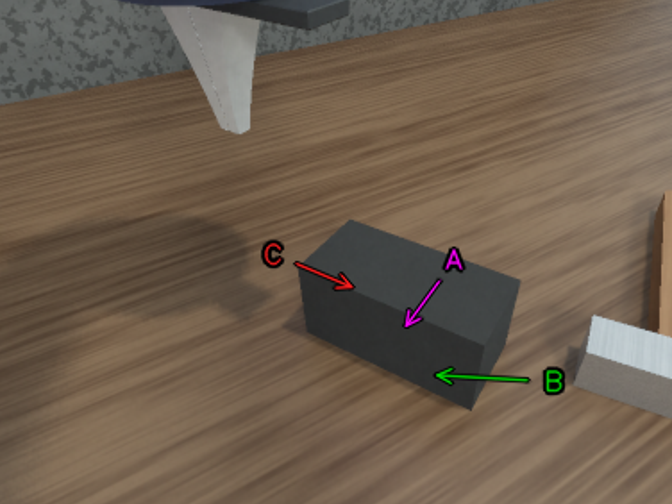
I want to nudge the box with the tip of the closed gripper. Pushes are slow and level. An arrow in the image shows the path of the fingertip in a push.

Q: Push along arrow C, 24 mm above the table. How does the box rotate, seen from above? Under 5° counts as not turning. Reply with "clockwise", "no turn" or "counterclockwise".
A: no turn

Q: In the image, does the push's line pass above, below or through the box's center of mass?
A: Through it

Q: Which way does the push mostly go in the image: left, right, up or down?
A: right

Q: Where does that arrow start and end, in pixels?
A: From (296, 263) to (351, 286)
